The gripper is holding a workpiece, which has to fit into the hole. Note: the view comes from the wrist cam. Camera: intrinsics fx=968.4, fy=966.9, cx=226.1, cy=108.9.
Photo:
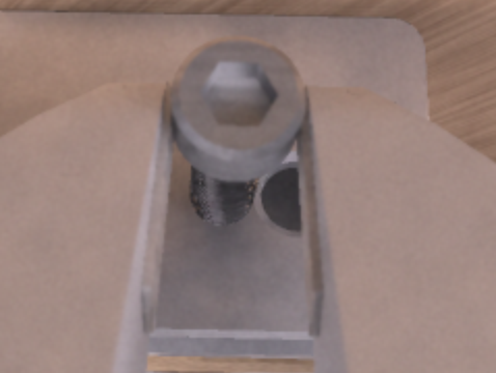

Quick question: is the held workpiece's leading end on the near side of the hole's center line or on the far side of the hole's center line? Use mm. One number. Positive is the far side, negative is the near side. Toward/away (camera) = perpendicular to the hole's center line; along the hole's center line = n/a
-2.1
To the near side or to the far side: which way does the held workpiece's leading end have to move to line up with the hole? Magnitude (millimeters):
2.1 mm to the far side
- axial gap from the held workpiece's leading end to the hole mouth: 2.6 mm
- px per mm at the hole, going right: 8.0
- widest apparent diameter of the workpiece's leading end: 62 px
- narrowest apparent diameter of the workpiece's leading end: 60 px
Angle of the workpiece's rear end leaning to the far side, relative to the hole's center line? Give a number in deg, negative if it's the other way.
0
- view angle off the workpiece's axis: 16°
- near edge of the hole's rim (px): (294, 229)
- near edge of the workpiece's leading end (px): (218, 225)
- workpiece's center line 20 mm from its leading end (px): (230, 142)
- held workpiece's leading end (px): (221, 195)
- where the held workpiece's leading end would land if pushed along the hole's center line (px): (221, 201)
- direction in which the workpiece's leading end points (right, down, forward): [-0.05, 0.36, 0.93]
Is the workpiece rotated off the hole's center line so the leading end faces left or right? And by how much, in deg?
3° left
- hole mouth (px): (297, 193)
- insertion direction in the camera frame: [0.00, 0.37, 0.93]
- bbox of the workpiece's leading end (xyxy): [190, 166, 252, 226]
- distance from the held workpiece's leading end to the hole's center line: 9.6 mm
